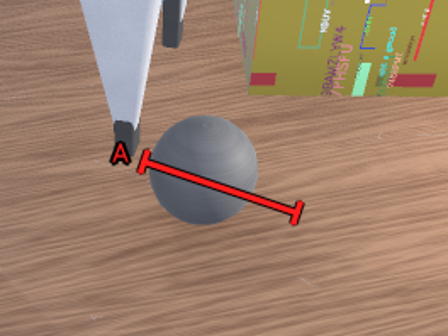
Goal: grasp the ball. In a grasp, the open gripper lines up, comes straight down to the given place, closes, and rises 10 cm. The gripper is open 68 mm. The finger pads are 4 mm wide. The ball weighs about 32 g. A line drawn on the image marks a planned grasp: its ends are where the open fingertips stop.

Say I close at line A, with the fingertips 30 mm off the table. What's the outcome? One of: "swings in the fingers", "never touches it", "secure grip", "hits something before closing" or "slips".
slips
